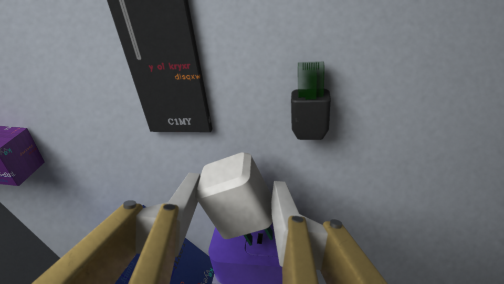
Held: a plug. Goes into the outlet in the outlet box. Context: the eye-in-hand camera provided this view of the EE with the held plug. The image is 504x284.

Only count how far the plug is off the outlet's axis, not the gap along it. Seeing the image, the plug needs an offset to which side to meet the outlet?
The right
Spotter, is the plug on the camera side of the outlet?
Yes
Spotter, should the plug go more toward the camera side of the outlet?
No
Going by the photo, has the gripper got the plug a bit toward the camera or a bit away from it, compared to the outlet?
A bit toward the camera, 5.6 mm.
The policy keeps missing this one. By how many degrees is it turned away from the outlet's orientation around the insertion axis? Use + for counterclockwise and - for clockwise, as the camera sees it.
7°
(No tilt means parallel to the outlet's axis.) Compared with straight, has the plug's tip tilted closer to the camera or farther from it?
Closer to the camera.
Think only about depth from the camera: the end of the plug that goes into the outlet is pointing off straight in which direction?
Toward the camera
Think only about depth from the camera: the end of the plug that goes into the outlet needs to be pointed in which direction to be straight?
Away from the camera
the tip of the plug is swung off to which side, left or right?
right
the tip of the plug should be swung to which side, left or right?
left
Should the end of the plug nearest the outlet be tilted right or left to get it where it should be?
left
